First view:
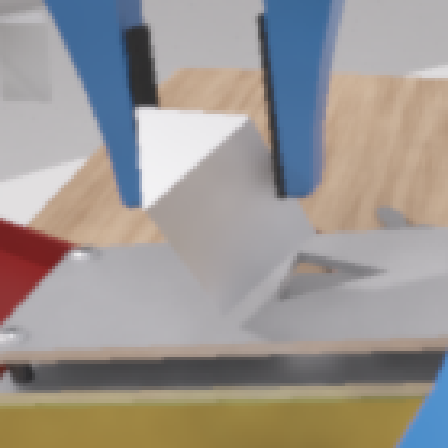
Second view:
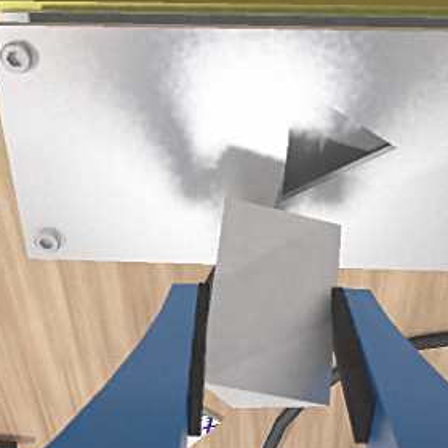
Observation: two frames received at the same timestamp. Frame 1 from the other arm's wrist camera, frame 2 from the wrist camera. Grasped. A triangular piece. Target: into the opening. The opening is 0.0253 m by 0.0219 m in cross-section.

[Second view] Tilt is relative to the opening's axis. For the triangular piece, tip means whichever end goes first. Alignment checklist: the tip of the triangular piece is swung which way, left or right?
right
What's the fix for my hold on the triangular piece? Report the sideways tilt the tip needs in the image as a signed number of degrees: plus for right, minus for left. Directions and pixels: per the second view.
-13°
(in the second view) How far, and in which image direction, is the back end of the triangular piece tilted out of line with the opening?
13° to the left
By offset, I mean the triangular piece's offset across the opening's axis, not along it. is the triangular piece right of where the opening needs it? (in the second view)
no
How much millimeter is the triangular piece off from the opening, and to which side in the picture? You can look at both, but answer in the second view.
12 mm to the left
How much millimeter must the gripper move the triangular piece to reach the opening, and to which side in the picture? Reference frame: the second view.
12 mm to the right
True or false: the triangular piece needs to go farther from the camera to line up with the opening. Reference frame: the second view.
False
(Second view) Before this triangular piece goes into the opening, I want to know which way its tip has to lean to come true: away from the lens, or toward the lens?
Away from the lens
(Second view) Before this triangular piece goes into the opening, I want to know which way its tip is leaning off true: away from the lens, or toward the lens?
Toward the lens
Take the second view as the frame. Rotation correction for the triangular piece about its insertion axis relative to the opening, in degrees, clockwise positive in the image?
+13
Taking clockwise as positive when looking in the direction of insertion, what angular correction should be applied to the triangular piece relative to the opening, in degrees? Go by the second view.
13°
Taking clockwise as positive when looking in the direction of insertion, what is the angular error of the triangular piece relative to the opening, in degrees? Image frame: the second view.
-13°
